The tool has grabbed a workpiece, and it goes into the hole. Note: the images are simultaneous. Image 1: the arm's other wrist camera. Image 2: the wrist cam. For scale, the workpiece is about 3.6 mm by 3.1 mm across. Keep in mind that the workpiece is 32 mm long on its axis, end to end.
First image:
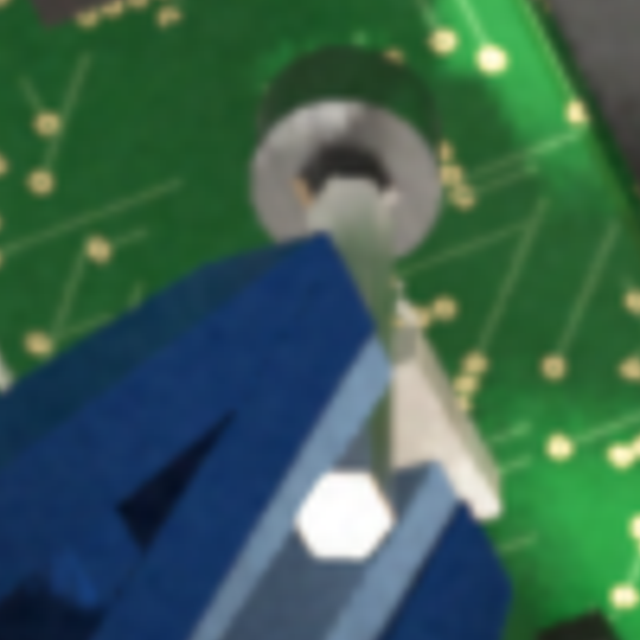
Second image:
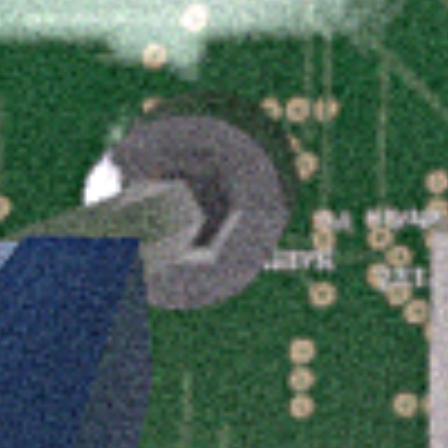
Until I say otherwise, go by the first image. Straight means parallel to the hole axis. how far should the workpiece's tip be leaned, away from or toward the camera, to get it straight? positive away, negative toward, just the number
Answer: -11°
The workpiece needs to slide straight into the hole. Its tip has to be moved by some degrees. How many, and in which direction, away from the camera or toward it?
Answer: 11 degrees, toward the camera.
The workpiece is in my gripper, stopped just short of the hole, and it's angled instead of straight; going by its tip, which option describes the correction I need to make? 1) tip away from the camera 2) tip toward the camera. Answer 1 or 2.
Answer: 2
